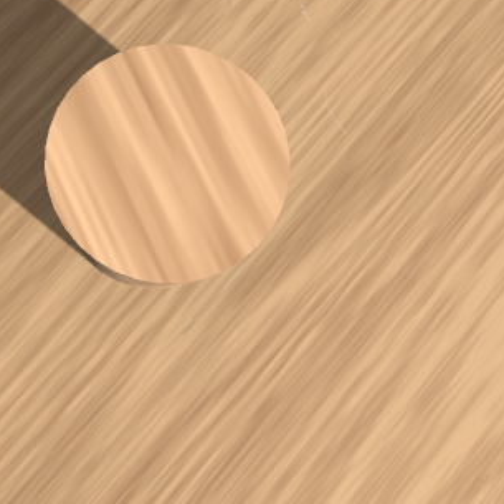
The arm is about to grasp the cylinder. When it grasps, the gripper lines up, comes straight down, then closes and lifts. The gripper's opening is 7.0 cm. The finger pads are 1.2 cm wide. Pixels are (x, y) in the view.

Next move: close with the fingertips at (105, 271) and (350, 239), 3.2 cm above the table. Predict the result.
A finger hits the cylinder on the way in.
